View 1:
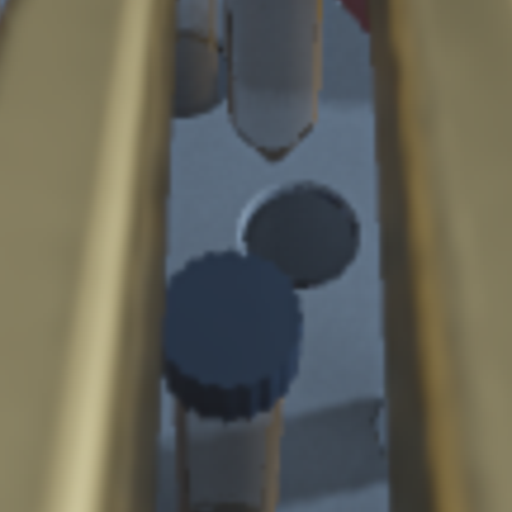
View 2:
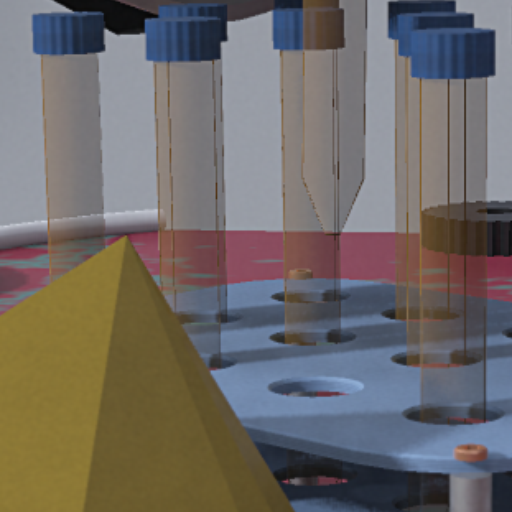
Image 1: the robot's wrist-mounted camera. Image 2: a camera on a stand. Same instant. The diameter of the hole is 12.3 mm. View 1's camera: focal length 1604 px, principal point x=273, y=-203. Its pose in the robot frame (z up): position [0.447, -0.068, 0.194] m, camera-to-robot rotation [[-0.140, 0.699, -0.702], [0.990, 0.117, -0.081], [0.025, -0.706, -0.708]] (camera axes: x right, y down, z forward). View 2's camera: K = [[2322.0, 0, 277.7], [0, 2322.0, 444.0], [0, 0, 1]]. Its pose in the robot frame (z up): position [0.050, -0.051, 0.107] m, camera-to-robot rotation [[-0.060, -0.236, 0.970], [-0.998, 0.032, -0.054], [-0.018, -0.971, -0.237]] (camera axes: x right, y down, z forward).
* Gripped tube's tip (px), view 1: x=273, y=154
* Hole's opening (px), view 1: x=299, y=233
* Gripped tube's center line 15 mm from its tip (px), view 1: x=273, y=63
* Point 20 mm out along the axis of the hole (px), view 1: x=306, y=129
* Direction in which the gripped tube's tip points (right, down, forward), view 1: [0.00, 0.71, 0.71]
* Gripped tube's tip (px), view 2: x=332, y=234
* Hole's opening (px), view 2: x=315, y=386
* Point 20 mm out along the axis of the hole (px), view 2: x=313, y=241
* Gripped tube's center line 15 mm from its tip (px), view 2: x=333, y=123
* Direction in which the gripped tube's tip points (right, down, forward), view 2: [-0.01, 0.97, 0.23]
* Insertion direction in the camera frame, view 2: [0.02, 0.97, 0.24]
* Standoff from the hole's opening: 20 mm
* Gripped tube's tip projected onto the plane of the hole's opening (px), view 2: x=334, y=380
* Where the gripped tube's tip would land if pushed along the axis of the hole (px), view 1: x=268, y=259
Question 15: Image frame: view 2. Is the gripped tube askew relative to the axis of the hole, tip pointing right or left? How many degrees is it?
1 degree left
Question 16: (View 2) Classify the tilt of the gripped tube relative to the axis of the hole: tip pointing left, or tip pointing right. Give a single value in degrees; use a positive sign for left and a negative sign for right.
+1
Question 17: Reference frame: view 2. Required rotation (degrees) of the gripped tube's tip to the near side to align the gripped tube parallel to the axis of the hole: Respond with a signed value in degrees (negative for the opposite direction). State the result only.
0
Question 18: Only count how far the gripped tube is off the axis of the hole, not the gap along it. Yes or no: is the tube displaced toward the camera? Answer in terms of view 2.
No
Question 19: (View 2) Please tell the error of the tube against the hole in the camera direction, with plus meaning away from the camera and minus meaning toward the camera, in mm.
+4 mm
